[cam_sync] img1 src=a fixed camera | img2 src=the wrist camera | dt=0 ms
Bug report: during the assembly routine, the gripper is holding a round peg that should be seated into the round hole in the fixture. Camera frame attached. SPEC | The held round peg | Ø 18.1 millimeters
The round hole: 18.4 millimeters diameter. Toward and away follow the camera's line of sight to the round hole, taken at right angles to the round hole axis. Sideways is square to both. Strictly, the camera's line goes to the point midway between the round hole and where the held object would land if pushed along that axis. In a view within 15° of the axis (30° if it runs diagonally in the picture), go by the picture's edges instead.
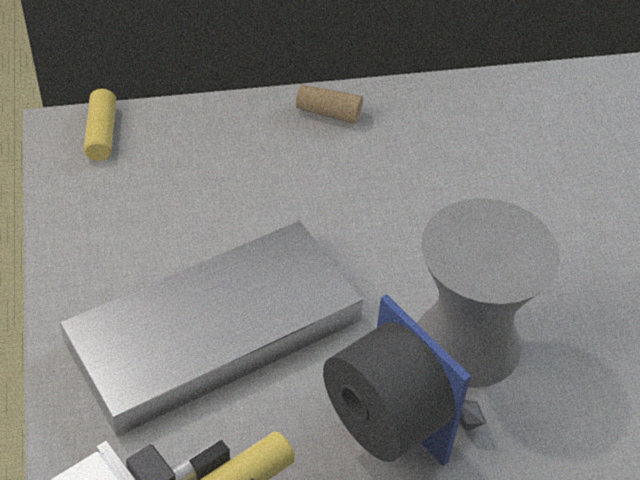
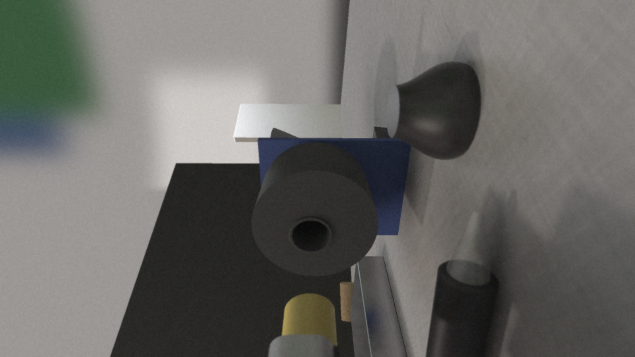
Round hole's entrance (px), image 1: [353, 403]
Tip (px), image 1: [285, 446]
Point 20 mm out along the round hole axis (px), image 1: [322, 424]
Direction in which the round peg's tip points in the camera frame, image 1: [0.78, -0.45, 0.43]
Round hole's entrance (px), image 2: [310, 236]
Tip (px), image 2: [309, 309]
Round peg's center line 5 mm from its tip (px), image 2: [309, 320]
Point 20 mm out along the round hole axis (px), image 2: [310, 264]
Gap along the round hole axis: 0.0418 m
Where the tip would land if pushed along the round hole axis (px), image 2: [311, 238]
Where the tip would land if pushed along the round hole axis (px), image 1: [351, 402]
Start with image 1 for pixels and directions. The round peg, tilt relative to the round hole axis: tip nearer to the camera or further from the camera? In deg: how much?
0°
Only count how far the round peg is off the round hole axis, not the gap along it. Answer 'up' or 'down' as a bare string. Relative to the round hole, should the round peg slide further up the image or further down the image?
down
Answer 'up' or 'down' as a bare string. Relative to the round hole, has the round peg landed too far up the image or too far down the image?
up
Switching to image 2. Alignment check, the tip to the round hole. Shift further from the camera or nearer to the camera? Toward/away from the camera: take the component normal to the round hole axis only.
Nearer
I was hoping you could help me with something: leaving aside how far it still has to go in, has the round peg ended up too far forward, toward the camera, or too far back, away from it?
back
